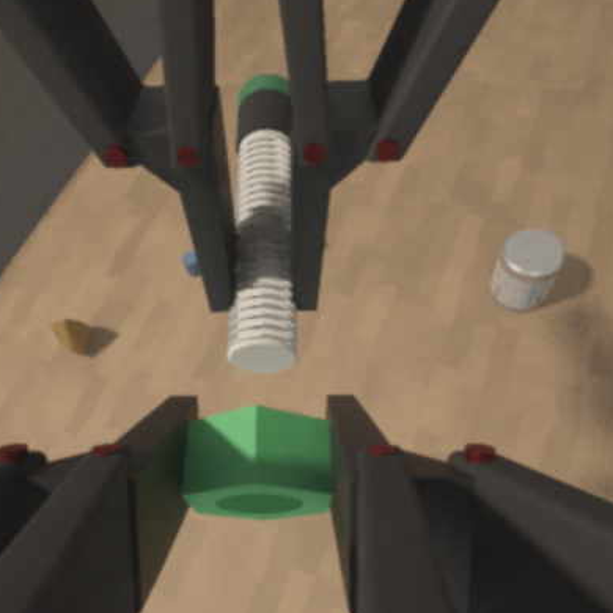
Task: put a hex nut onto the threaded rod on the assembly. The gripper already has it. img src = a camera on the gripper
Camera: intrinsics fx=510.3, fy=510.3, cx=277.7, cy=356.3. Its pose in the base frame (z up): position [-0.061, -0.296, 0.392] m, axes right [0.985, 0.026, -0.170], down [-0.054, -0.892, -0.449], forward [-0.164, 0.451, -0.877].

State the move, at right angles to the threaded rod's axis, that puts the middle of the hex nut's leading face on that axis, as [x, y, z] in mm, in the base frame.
[-1.1, 0.0, -5.4]

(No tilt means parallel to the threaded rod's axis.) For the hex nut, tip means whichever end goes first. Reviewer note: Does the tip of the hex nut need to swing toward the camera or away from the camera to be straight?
The tip needs to swing 2° toward the camera.

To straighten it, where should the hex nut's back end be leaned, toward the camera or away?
It should be leaned away from the camera.

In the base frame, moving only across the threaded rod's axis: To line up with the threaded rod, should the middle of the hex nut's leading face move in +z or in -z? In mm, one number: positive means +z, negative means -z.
-5.4

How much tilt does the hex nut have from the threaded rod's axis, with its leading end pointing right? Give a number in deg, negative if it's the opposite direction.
0

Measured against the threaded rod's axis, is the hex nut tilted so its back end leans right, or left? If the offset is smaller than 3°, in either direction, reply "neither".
neither

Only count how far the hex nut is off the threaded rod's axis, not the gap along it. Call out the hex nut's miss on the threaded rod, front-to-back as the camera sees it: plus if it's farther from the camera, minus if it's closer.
-5.5 mm

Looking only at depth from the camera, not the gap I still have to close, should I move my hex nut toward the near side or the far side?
Toward the far side.

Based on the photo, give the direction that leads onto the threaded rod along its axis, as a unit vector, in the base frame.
[-0.02, 1.00, 0.01]
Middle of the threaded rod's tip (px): (262, 359)
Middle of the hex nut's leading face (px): (260, 434)
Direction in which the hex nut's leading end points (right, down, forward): [0.00, -0.88, 0.48]
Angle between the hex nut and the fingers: 52°
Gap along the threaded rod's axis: 23.1 mm
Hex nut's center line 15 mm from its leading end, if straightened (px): (259, 496)
